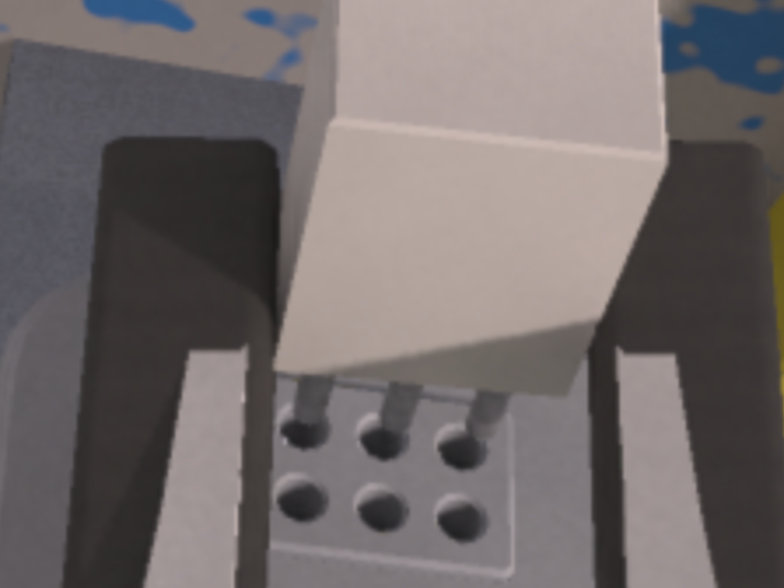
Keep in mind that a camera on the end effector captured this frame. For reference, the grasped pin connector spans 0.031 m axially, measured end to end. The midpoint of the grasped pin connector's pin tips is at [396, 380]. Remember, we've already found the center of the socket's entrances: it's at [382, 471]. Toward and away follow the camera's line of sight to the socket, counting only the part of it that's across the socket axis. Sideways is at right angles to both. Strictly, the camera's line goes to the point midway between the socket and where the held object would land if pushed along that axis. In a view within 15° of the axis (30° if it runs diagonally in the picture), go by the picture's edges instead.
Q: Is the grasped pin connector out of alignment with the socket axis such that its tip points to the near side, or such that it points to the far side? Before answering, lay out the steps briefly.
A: If it were straight, the grasped pin connector would be seen about 34° from end-on
It's seen about 32° from end-on
Its back end leans 34 - 32 = 2° to the near side, so its tip points to the far side
Answer: far side
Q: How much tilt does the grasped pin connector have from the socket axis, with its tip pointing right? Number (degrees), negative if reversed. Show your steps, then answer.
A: Tip at [396, 380]
30 mm back along its center line: [494, 62]
If it were straight, that would be at [545, 68]
The difference has a component of 48.2 px left
At about 20.58 px/mm, that's 48.2 / 20.58 = 2.3 mm
Its back end leans asin(2.3 / 30) = 4° that way, so its tip points right
Answer: +4
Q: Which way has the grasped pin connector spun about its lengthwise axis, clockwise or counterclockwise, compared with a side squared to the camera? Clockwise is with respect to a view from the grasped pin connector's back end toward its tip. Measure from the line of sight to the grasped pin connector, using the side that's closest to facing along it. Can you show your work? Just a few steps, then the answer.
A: Across its tip, its midline runs from [298, 371] to [492, 389]
Square to the camera, that would run from [302, 351] to [490, 409]
So it's rolled about 14° counterclockwise
Answer: counterclockwise
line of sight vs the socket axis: 32°
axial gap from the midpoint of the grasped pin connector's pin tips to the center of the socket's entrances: 10.0 mm
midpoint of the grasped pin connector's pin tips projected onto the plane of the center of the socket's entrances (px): [357, 462]
